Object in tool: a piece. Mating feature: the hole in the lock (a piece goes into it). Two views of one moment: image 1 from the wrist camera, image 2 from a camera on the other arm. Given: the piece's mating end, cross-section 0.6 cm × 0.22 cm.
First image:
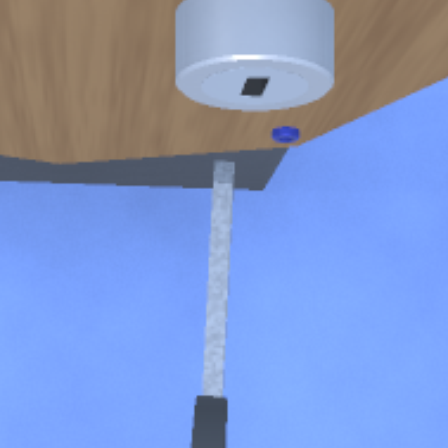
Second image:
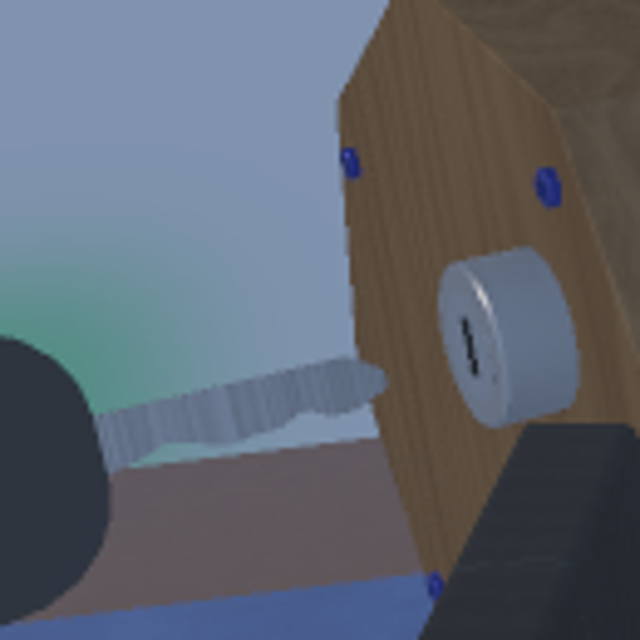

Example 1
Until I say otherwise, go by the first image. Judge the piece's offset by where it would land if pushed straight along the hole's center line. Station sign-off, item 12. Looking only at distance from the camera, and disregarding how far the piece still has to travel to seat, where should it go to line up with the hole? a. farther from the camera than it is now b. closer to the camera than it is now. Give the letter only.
b

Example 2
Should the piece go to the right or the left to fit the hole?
It should go to the right.

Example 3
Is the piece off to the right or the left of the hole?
It's off to the left.

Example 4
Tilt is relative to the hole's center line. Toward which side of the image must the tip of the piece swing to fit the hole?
Left
